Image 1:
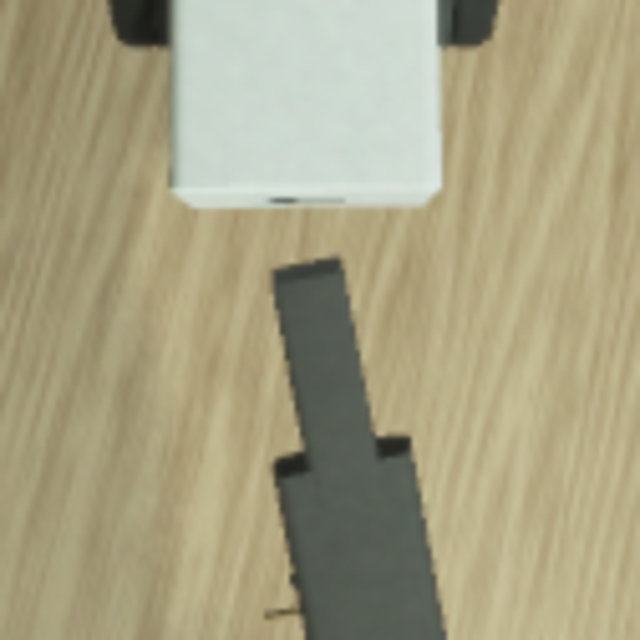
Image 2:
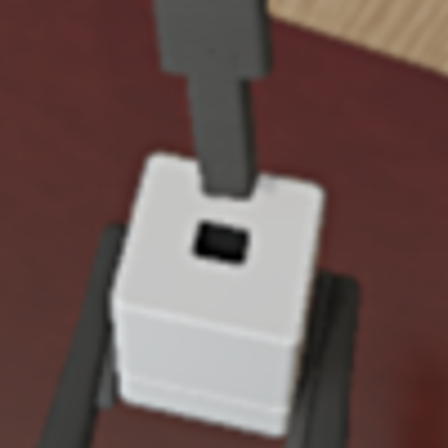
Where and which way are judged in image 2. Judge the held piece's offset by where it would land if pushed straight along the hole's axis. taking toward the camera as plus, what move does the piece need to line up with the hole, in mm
+3.6 mm
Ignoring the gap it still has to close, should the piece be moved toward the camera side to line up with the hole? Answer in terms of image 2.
Yes
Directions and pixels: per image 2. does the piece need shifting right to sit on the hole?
no
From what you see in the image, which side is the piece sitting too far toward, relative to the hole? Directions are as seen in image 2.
The right
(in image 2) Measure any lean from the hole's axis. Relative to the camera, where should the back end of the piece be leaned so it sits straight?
Toward the camera
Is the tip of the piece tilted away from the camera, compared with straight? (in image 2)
No
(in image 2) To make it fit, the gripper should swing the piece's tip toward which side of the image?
Left
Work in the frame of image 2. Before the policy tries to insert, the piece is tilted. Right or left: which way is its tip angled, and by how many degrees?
Right, 6.3 degrees
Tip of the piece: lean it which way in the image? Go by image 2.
Left
